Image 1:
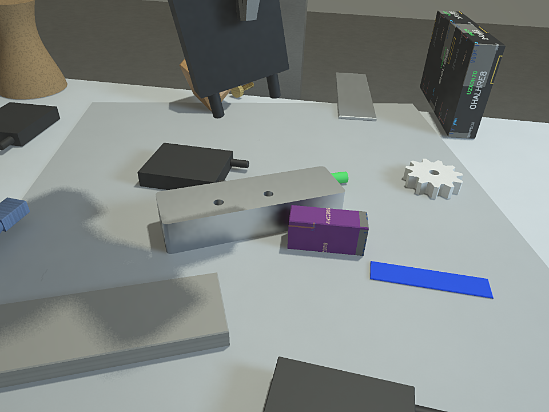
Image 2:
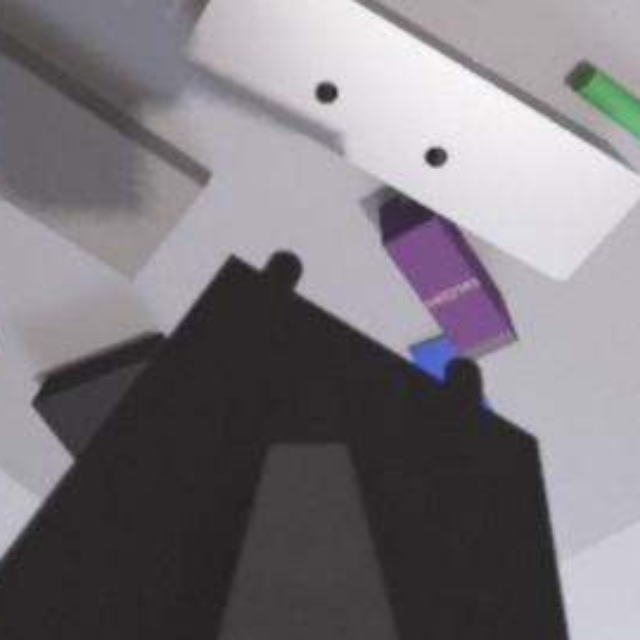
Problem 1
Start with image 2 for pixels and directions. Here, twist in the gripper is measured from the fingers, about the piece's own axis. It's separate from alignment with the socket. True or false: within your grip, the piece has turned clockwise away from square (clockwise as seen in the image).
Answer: True
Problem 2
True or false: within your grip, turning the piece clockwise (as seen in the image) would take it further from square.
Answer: True
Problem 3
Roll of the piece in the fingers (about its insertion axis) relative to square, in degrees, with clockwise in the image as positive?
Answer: 28°
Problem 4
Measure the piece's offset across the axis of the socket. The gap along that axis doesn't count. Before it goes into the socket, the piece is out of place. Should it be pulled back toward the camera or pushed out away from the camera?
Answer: Pulled back
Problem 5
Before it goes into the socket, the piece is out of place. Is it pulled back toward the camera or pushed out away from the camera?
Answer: Pushed out
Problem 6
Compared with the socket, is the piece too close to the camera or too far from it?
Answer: Too far
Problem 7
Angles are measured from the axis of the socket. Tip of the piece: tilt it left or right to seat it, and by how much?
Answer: Left by 9°
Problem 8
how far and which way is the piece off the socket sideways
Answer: 5 mm left
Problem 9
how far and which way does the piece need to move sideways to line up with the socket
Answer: 5 mm right
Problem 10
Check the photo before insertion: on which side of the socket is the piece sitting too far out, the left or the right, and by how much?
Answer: The left, 5 mm
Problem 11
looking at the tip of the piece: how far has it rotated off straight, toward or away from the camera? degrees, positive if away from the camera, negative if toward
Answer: +8°
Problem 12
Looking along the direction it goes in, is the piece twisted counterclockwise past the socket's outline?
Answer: Yes.
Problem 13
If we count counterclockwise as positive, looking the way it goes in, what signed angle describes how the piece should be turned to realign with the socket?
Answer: -4°
